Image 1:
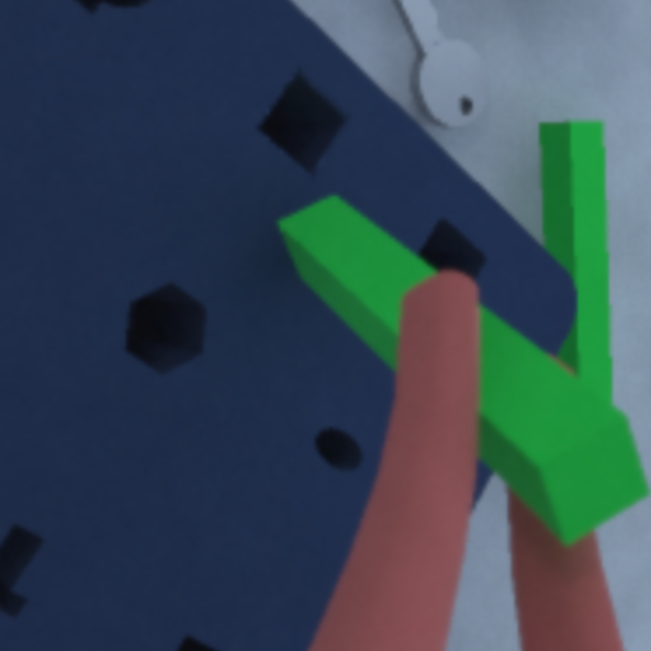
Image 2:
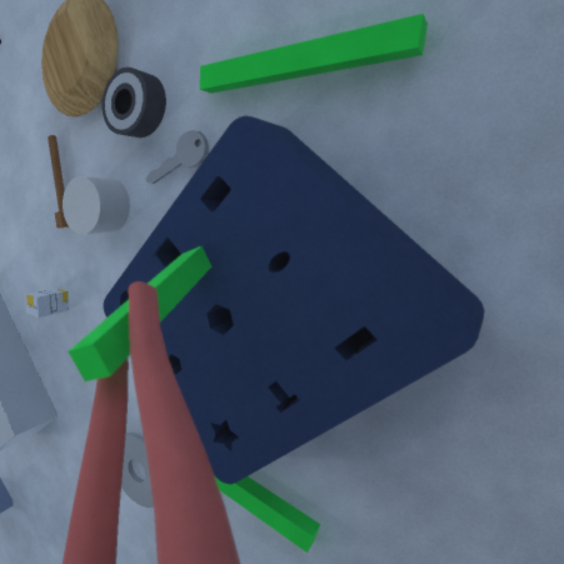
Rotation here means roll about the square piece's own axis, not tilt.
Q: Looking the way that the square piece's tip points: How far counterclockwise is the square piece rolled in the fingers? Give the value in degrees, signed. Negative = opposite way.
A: -25

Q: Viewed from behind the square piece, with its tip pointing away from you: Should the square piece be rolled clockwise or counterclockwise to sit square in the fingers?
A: Counterclockwise
